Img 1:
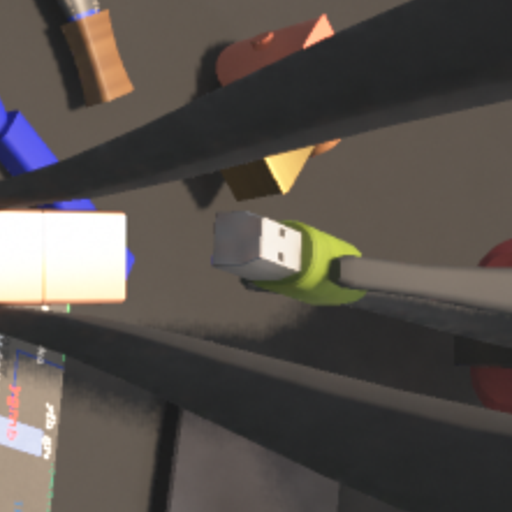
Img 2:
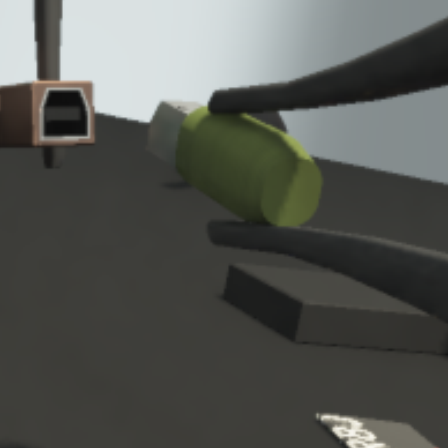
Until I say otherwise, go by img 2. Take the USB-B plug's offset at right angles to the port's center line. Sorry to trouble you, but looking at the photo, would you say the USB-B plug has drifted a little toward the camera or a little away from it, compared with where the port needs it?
away
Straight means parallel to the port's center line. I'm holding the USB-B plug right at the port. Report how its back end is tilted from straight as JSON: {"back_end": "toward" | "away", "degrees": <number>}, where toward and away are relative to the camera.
{"back_end": "toward", "degrees": 11}
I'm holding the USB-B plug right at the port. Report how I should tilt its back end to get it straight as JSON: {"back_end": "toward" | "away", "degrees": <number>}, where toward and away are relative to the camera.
{"back_end": "away", "degrees": 11}
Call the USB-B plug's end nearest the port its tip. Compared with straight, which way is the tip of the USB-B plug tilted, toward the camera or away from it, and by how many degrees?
Away from the camera, 11°
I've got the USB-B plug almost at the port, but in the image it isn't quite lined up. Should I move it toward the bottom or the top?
top
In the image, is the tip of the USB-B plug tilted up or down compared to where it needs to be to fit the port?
up
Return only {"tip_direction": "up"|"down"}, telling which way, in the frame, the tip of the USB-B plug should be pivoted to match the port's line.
{"tip_direction": "down"}
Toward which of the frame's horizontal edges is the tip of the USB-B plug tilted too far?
Toward the top edge
